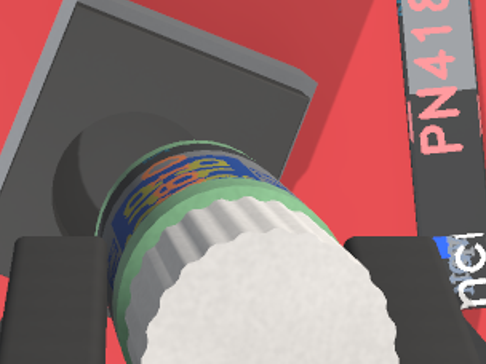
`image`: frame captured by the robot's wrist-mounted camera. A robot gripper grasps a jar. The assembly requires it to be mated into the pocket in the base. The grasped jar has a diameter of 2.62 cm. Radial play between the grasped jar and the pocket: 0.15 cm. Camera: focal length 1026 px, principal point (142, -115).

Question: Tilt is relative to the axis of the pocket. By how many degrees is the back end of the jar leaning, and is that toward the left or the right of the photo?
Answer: 6°, toward the right.

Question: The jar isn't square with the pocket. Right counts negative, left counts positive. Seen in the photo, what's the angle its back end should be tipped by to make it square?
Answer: 6°

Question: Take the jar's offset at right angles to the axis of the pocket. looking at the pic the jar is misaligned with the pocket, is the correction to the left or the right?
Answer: to the left

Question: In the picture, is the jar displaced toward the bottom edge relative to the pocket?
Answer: No

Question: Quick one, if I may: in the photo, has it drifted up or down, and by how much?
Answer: Up, 6.6 mm
